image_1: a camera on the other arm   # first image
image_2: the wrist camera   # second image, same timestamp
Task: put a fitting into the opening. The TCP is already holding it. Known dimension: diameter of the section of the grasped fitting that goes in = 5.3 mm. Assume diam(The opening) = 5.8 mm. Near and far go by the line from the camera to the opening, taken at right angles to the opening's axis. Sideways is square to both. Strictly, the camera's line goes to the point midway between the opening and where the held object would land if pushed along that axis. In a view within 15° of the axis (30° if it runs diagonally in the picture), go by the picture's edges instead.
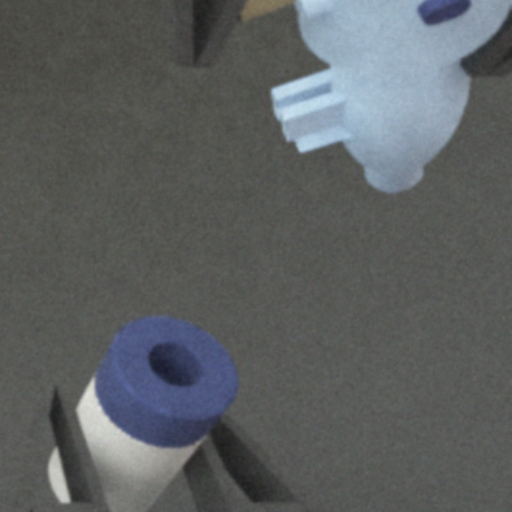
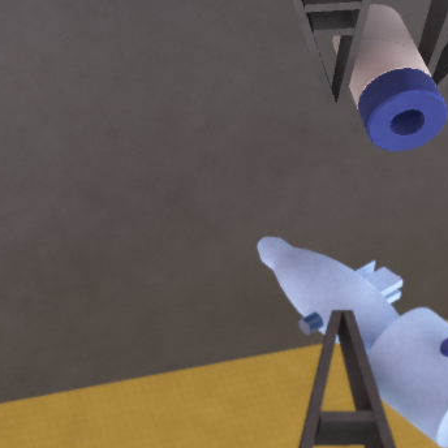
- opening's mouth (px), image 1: (175, 363)
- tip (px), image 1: (393, 181)
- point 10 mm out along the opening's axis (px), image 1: (210, 309)
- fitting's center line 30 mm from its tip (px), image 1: (399, 12)
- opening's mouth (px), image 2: (407, 123)
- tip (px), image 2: (263, 243)
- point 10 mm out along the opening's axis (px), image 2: (424, 161)
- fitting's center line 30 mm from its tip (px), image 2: (392, 344)
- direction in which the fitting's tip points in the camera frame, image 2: [-0.50, -0.46, 0.74]
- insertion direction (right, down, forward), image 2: [0.01, -0.70, 0.71]
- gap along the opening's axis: 12 mm
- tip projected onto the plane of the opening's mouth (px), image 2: (254, 197)
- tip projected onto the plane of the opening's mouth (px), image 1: (341, 249)
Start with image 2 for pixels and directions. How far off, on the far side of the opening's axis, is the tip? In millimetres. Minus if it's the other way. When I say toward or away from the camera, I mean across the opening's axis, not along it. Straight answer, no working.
+7
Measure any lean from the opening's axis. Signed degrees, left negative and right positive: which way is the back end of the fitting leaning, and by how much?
+32°
